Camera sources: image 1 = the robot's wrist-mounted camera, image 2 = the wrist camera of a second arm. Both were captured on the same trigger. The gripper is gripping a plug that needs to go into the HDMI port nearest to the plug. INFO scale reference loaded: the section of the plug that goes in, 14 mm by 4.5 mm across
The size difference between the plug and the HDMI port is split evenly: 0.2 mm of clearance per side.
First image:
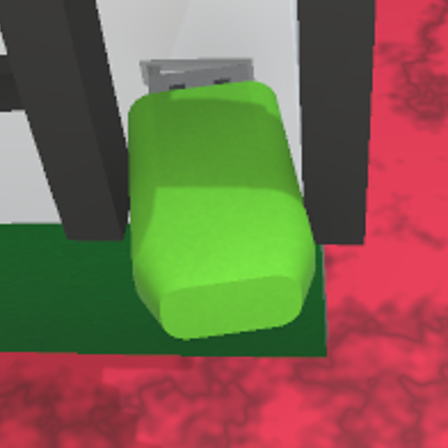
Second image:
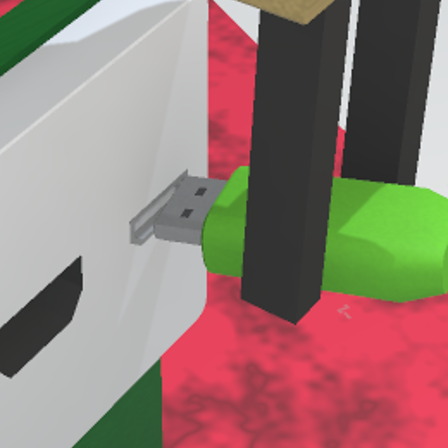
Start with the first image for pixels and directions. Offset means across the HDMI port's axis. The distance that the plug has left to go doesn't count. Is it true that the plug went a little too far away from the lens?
No

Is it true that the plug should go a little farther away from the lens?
Yes

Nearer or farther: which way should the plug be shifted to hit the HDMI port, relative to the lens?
Farther

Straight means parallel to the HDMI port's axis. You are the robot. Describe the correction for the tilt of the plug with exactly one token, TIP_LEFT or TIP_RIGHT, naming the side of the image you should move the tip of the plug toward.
TIP_RIGHT

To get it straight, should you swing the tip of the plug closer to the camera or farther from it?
closer

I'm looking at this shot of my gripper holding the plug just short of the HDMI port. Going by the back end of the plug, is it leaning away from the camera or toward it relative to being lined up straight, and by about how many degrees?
Toward the camera, 11°
